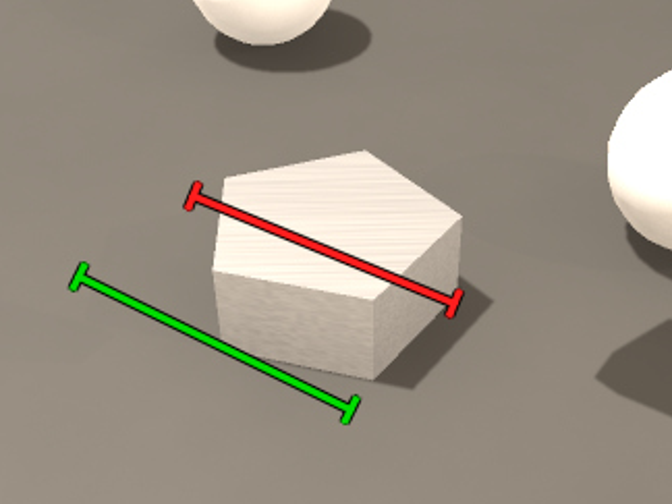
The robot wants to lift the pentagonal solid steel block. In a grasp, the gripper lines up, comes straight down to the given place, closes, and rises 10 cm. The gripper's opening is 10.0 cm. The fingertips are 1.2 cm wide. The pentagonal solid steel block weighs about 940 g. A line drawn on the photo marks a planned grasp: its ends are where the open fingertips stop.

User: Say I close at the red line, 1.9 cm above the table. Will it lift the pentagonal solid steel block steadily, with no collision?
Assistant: Yes.
